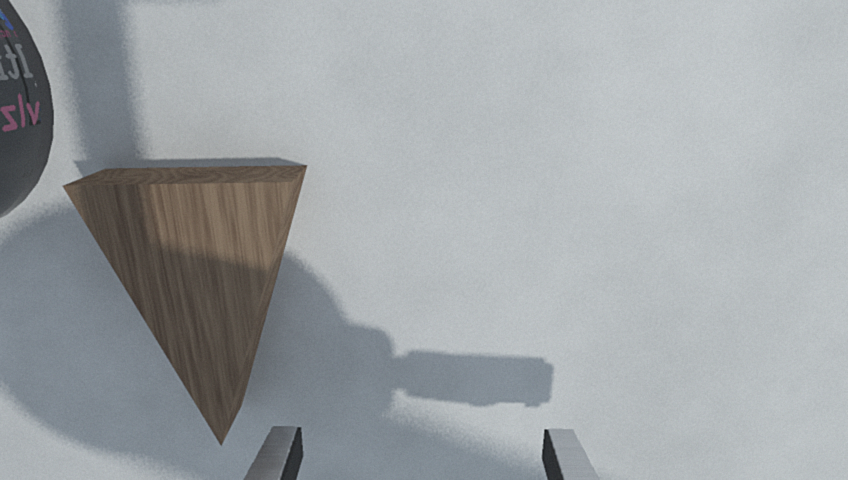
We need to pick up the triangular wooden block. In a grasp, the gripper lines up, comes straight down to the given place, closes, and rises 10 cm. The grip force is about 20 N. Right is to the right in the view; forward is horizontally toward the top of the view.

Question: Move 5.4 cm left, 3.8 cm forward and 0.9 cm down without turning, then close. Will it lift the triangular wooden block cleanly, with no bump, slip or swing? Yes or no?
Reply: Yes
